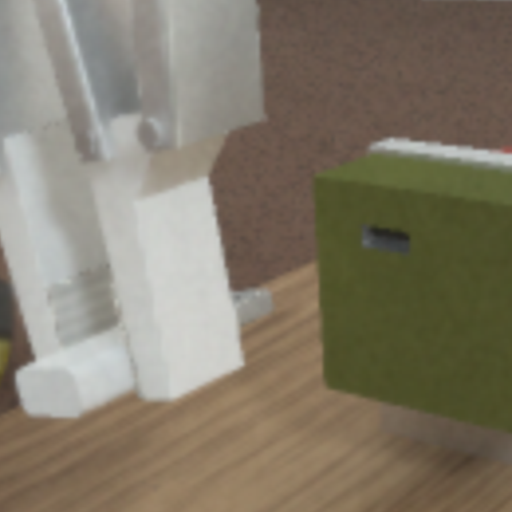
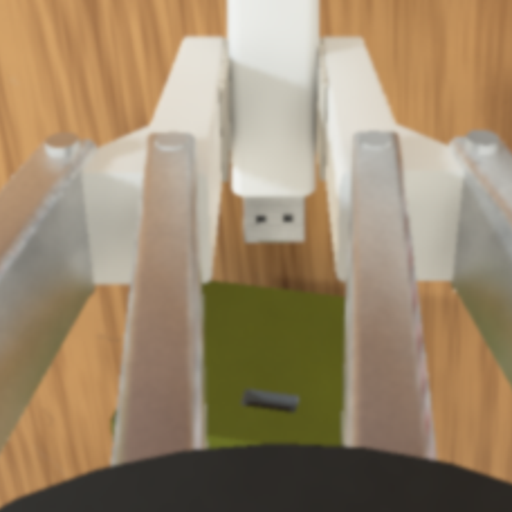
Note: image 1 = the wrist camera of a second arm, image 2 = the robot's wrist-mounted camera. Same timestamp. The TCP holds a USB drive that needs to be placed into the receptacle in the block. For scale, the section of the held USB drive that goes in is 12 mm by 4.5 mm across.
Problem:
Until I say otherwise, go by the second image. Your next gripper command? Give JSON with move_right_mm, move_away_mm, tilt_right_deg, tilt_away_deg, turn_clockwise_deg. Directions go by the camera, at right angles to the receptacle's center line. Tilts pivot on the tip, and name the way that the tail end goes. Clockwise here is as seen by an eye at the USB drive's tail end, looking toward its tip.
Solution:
{"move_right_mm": -1.1, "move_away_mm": -0.5, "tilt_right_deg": 0, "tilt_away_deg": 0, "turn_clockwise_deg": 12}
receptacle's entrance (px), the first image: (385, 239)
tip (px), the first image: (249, 301)
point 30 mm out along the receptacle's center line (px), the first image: (297, 278)
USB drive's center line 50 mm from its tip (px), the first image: (62, 386)
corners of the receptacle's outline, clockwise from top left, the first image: (361, 224), (408, 232), (409, 254), (362, 246)
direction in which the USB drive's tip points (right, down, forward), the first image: [0.62, -0.31, 0.72]
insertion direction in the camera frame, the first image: [0.62, -0.31, 0.72]
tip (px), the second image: (274, 236)
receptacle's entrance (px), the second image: (269, 400)
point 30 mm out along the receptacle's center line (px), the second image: (269, 292)
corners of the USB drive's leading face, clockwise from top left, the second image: (244, 229), (303, 229), (304, 242), (244, 243)
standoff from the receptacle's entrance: 0.0437 m
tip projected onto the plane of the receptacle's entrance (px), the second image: (274, 398)
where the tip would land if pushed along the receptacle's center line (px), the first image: (381, 242)
